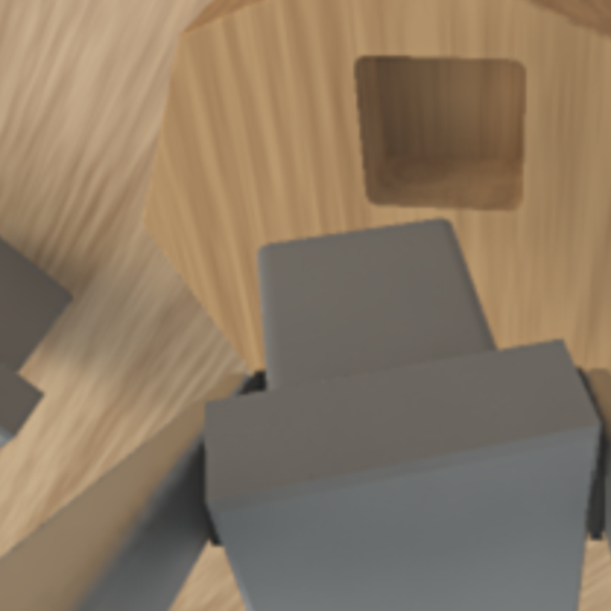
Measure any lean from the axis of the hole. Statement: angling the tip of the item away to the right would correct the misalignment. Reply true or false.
true
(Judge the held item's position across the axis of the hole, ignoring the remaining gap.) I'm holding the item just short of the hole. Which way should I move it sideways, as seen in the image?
Right.
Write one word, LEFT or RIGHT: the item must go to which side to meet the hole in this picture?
RIGHT
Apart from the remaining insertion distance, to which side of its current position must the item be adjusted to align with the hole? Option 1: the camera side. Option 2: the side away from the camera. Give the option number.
1
